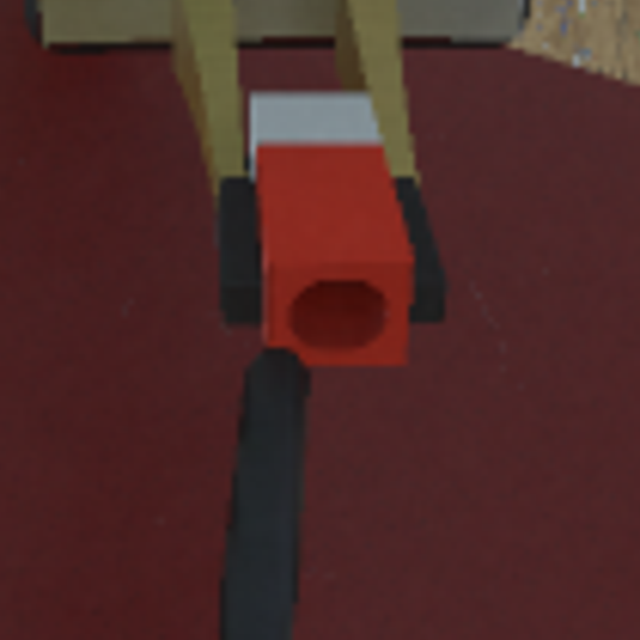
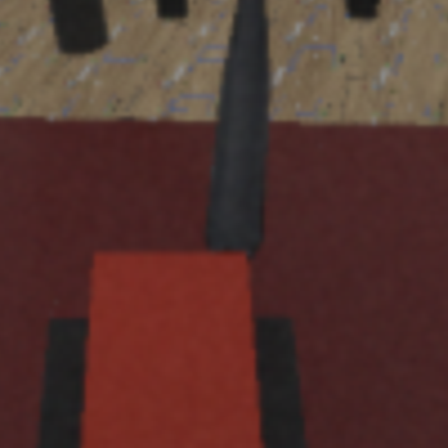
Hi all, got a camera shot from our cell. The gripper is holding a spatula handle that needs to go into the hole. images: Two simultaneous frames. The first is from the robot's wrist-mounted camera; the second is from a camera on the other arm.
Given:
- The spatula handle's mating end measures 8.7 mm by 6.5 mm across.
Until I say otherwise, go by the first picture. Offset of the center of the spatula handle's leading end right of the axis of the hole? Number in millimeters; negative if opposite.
-9

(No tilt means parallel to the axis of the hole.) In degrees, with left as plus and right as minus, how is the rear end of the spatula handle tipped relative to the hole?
+6°

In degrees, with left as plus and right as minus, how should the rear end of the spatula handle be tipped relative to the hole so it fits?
-6°
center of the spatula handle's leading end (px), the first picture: [278, 359]
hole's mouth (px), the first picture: [338, 315]
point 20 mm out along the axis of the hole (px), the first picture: [353, 400]
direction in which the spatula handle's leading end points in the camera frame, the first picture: [0.07, -0.64, 0.77]
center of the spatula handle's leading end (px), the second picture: [231, 259]
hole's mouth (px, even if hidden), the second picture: [170, 295]
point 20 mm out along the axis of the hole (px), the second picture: [170, 195]
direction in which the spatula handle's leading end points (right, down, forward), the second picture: [-0.09, 0.63, -0.77]
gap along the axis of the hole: 8 mm
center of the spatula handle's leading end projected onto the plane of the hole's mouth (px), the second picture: [234, 302]
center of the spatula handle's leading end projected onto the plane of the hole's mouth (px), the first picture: [275, 325]
